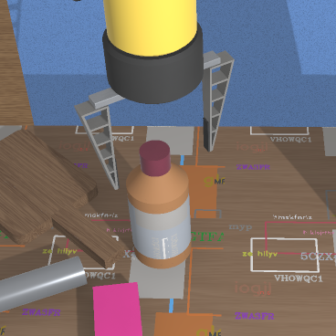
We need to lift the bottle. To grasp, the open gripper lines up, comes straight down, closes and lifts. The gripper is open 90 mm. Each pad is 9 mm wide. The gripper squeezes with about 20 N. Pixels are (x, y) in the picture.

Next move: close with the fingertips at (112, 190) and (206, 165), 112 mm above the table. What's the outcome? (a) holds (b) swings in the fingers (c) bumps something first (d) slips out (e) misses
d
